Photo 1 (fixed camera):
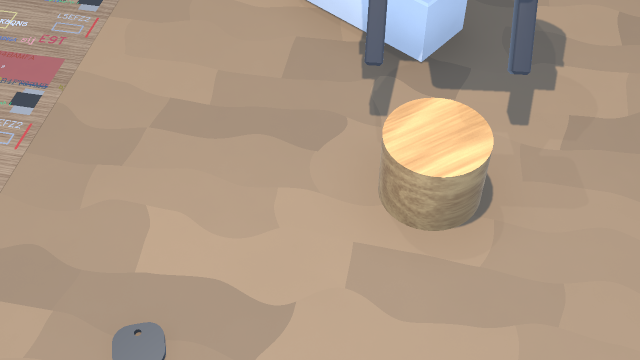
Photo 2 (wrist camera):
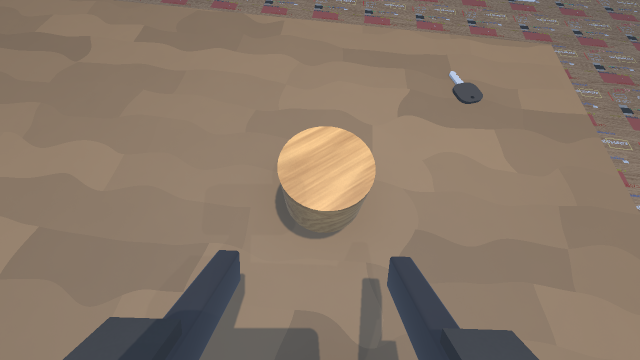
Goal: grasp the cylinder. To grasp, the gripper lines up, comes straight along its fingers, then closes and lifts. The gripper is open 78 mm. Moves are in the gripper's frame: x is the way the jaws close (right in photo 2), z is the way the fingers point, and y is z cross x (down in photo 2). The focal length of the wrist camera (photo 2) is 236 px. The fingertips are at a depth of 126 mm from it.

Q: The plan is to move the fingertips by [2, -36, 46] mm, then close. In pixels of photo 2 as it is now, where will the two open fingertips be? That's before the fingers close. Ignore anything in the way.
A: [264, 180] and [377, 184]

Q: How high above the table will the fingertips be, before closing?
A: 32 mm

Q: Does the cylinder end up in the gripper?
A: Yes

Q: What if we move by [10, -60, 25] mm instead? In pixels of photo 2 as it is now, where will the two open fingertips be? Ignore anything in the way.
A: [268, 147] and [402, 152]

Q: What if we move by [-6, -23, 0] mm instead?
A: [227, 224] and [379, 230]

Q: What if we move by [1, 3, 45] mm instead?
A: [262, 233] and [370, 237]
